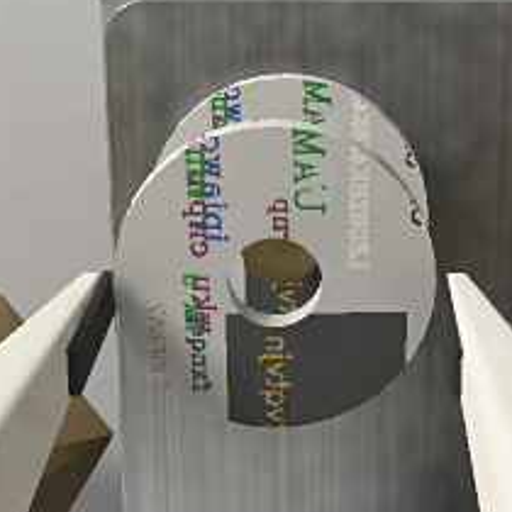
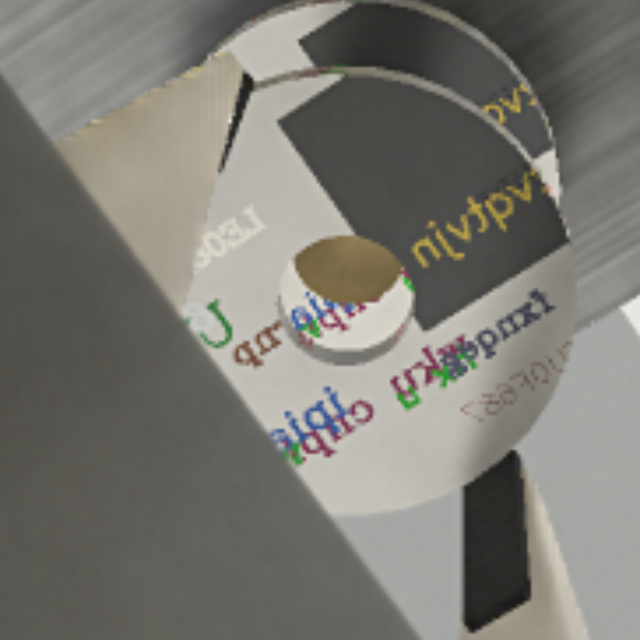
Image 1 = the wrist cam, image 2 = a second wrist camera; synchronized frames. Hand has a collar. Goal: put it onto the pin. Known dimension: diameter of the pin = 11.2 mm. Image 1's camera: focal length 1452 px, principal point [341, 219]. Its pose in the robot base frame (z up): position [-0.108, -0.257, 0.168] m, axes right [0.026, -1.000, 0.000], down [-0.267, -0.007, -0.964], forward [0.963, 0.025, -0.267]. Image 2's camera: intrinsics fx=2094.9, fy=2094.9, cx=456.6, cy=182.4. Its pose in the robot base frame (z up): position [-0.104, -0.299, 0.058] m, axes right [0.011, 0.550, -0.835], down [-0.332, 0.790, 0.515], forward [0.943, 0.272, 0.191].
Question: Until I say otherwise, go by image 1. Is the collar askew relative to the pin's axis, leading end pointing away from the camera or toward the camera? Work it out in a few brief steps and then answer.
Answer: Leading end at [275, 271]
10 mm back along its center line: [273, 299]
If it were straight, that would be at [270, 295]
The difference has a component of 3.7 px away from the camera
At about 7.41 px/mm, that's 3.7 / 7.41 = 0.5 mm
Its rear end leans asin(0.5 / 10) = 3° that way, so its leading end points toward the camera
Answer: Toward

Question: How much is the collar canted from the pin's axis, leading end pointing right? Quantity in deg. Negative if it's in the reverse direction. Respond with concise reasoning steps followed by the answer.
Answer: Leading end at [275, 271]
10 mm back along its center line: [273, 299]
If it were straight, that would be at [270, 295]
The difference has a component of 4.6 px right
At about 7.83 px/mm, that's 4.6 / 7.83 = 0.6 mm
Its rear end leans asin(0.6 / 10) = 3° that way, so its leading end points left
Answer: -3

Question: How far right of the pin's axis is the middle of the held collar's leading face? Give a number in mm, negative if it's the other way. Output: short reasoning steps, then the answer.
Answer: Leading end at [275, 271], pin at [280, 247]
Gap along the axis ≈ 9.8 mm
Pushed straight on, it lands at [280, 250]
Its miss has a component of 0.9 px right
Scale that way ≈ 7.1 px/mm
Offset = 0.9 / 7.1 = 0.1 mm
Answer: 0.1

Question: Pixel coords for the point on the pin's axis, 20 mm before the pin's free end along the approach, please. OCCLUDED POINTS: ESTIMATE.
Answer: [269, 291]

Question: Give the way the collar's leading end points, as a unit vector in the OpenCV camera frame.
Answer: [-0.02, -0.33, 0.94]

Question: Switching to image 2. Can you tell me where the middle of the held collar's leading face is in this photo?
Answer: [346, 287]

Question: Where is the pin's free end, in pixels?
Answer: [348, 252]

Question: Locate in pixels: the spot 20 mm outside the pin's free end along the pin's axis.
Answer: [335, 333]

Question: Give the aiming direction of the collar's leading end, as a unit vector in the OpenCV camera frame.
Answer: [-0.02, -0.26, 0.96]

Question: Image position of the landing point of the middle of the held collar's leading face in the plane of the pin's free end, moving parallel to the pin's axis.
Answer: [353, 249]

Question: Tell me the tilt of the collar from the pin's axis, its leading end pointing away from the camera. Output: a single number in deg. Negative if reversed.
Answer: 4

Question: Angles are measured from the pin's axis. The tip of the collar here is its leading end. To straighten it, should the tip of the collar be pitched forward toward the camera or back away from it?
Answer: The tip should be pitched forward toward the camera.
